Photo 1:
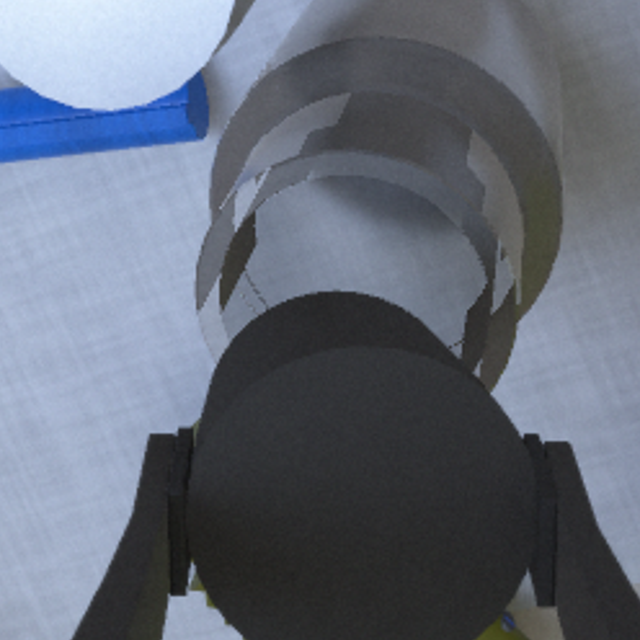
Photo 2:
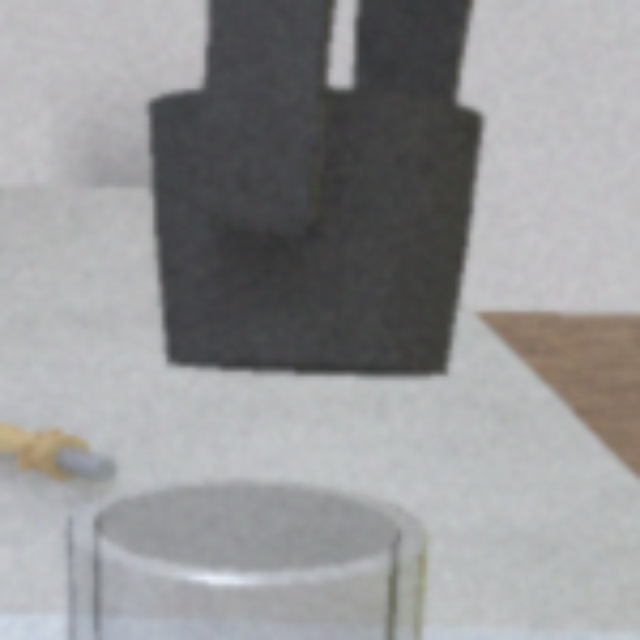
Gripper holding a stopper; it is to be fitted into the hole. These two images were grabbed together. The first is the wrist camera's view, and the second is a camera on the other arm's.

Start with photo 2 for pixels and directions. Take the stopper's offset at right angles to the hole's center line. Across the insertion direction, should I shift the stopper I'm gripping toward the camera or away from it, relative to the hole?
I should shift it away from the camera.
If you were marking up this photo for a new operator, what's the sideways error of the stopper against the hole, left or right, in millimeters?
Right, 6.0 mm
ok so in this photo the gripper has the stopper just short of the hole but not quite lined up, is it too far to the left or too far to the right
too far to the right
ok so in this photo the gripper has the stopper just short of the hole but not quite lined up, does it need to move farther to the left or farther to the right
farther to the left
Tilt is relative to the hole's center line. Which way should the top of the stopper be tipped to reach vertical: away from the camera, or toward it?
toward
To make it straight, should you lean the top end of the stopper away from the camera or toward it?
toward
